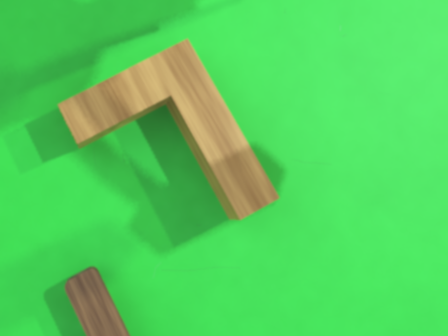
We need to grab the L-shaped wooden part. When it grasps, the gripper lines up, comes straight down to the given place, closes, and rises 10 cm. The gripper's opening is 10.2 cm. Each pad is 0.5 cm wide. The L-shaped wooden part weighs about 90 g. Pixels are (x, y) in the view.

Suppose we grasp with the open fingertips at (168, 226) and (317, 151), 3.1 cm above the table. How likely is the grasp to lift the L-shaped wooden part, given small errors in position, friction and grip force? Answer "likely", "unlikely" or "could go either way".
could go either way
